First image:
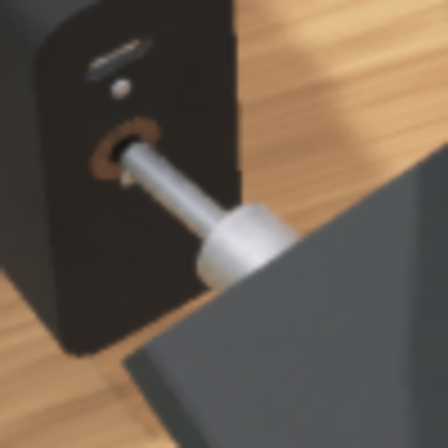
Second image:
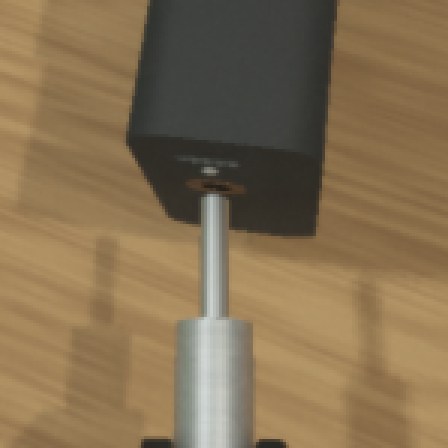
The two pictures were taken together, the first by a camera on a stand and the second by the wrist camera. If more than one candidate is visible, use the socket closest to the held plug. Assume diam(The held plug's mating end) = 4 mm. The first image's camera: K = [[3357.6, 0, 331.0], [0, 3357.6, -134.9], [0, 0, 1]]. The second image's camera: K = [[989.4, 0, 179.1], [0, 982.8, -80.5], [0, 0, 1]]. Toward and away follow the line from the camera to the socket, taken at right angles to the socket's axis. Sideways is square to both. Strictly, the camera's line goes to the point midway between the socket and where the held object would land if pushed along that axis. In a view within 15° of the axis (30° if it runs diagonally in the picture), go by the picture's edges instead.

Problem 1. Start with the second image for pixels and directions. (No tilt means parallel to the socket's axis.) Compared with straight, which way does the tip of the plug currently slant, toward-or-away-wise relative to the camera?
Away from the camera
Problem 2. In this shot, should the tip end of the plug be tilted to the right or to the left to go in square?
It should be tilted to the right.
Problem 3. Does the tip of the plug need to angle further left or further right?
Further right
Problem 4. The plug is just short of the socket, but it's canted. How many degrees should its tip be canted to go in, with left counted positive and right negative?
-7°
